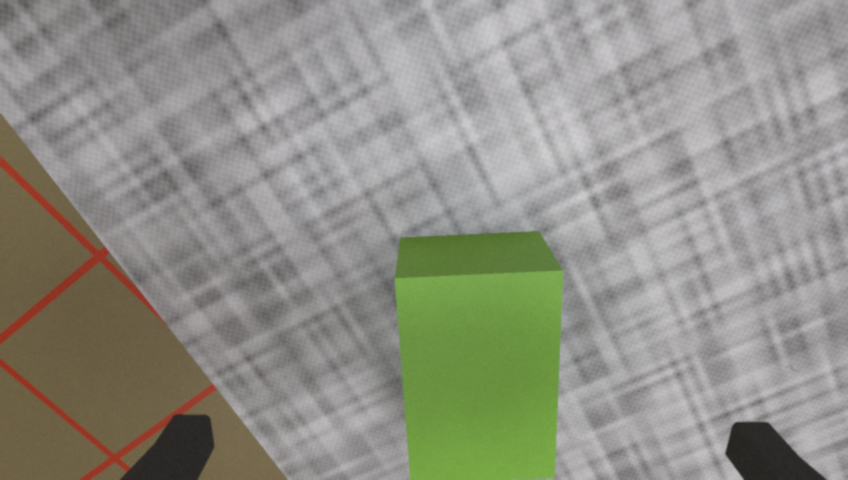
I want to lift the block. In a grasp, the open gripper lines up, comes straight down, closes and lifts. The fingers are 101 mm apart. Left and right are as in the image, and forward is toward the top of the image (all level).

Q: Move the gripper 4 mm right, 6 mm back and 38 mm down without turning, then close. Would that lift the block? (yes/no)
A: yes
